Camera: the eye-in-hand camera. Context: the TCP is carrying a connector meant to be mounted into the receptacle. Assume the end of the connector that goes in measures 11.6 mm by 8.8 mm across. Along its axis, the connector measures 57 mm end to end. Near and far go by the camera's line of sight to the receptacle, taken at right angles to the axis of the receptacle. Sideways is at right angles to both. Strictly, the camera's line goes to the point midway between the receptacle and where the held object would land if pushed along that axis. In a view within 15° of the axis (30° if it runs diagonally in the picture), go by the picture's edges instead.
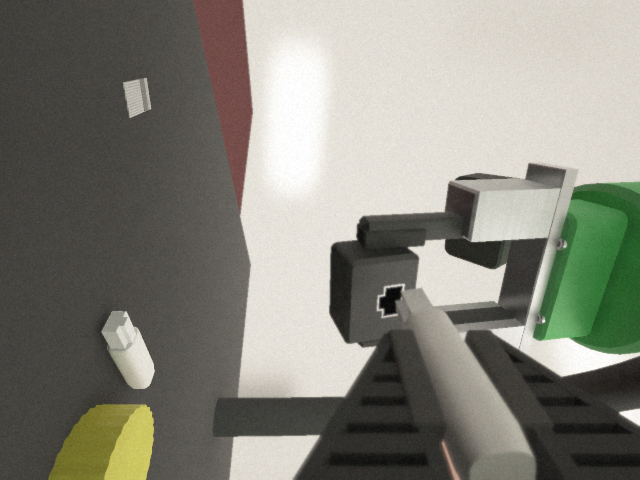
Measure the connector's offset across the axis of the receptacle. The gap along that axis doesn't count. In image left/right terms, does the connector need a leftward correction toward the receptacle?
Yes
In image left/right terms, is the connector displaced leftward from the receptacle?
No
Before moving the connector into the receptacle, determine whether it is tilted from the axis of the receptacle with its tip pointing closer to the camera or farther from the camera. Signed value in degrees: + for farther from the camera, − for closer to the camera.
12
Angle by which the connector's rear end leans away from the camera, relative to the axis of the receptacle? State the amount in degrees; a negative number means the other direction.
-12
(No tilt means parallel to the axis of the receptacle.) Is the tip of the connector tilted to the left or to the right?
The tip is tilted to the right.
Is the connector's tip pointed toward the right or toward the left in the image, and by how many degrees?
Toward the right, 11°
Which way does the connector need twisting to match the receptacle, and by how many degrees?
Clockwise, 11°
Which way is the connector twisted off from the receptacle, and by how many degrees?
Counterclockwise, 11°
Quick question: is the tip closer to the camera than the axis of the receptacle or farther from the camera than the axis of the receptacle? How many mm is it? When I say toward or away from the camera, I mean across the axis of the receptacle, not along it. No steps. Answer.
Closer, 4.4 mm
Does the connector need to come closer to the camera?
No.
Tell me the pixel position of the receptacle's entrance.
(392, 300)
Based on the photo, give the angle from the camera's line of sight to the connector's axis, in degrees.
34°
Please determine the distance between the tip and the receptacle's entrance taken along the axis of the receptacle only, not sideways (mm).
12.6 mm
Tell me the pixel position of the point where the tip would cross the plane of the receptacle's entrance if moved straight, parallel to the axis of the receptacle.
(394, 286)
